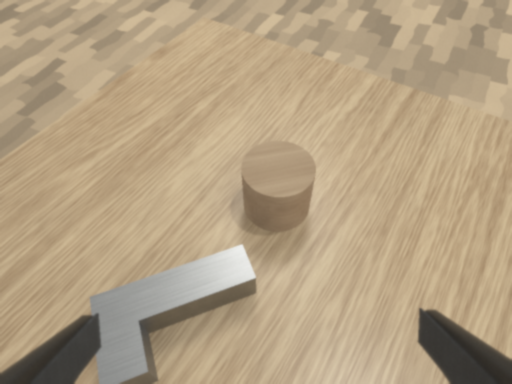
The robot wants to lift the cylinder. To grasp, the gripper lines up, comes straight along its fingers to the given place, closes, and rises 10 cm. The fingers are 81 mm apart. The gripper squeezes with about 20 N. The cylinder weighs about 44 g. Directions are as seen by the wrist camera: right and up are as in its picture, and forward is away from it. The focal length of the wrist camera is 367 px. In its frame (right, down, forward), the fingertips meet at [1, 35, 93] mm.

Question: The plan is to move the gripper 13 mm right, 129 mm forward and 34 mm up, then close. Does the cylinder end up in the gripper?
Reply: No.
